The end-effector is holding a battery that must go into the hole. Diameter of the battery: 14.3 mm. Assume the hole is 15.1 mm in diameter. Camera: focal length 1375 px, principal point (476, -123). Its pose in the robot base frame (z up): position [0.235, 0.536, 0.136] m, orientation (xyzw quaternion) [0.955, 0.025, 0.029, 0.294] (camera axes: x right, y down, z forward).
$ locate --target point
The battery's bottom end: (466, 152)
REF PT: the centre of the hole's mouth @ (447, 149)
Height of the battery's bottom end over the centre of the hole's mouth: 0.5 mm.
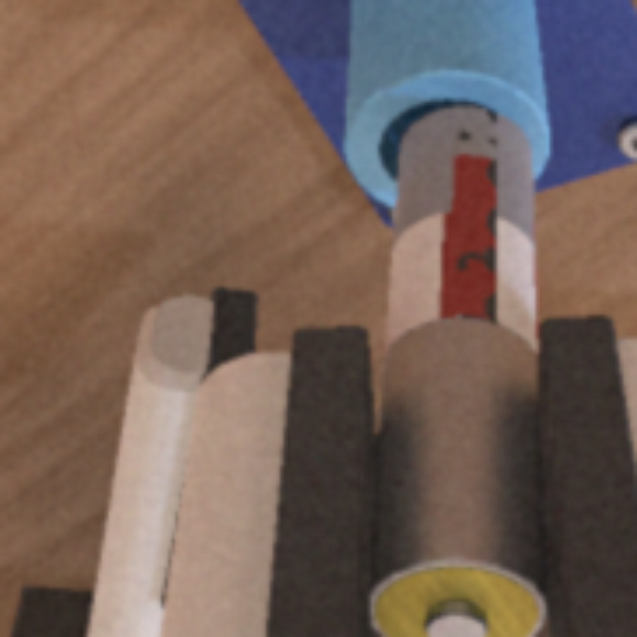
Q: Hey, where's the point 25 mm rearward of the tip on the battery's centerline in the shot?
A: (462, 346)
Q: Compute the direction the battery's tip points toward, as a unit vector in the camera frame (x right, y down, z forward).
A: [0.01, -0.55, 0.83]
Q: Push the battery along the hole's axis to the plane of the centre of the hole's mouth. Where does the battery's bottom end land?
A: (465, 149)
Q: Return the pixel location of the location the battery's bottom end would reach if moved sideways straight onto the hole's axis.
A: (448, 152)
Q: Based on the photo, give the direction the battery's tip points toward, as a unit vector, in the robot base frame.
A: [0.05, -0.01, -1.00]
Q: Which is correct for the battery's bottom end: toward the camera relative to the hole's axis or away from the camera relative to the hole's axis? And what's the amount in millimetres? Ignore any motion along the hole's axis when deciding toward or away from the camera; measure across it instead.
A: 0.1 mm away
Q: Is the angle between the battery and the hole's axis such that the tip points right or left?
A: Right
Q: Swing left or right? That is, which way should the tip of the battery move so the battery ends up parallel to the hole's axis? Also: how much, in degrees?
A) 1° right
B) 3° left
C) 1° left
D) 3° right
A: B
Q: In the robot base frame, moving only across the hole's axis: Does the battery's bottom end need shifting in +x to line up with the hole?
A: No
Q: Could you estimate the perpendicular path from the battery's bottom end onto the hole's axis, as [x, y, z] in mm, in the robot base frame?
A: [-2.0, 0.0, 0.0]
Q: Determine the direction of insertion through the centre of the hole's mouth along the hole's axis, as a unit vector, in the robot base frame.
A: [0.00, 0.00, -1.00]
